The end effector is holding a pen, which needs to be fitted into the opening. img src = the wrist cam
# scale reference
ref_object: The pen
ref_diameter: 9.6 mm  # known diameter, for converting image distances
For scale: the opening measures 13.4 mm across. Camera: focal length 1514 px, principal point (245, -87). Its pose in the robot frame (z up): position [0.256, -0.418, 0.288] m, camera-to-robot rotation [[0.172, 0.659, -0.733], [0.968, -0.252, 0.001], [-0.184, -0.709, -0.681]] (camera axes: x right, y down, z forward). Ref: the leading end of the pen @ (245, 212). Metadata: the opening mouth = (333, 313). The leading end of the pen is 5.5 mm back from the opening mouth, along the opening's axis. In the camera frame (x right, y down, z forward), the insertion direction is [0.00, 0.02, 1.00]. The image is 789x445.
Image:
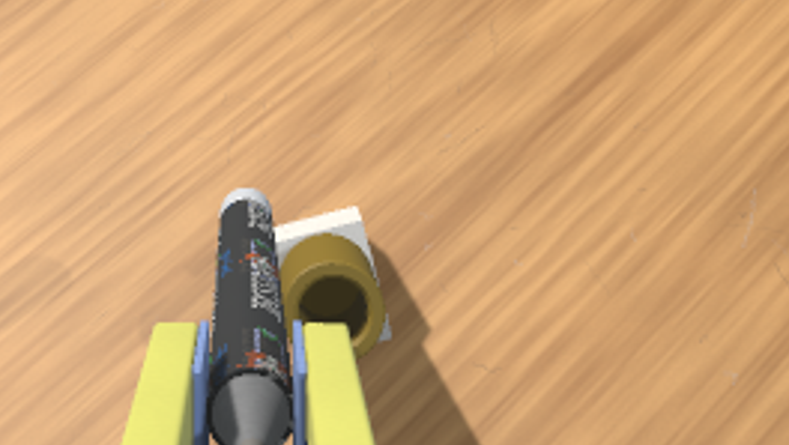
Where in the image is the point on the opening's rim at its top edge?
(333, 278)
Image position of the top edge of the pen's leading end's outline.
(245, 192)
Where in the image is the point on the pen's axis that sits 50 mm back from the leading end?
(247, 269)
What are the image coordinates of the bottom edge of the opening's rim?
(333, 349)
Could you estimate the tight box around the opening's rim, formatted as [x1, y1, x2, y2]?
[298, 278, 368, 348]
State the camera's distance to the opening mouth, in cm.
29.7 cm
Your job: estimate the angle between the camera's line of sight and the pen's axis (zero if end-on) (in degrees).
10°
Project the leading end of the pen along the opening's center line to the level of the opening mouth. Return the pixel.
(246, 207)
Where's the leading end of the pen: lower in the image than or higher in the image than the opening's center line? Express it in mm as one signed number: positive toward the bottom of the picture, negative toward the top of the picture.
-20.1
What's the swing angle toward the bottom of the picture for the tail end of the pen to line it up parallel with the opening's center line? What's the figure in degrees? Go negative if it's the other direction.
0
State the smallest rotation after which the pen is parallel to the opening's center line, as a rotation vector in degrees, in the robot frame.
[0, 0, 0]
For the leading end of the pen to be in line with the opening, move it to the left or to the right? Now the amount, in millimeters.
Right, 16.6 mm
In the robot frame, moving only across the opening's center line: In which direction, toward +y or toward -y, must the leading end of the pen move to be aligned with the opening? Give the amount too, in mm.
+y, 11.0 mm
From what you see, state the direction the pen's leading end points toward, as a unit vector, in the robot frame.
[-0.72, -0.01, -0.70]
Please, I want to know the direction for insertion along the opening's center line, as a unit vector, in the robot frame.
[-0.72, 0.00, -0.70]
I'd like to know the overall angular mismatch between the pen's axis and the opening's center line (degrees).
1°
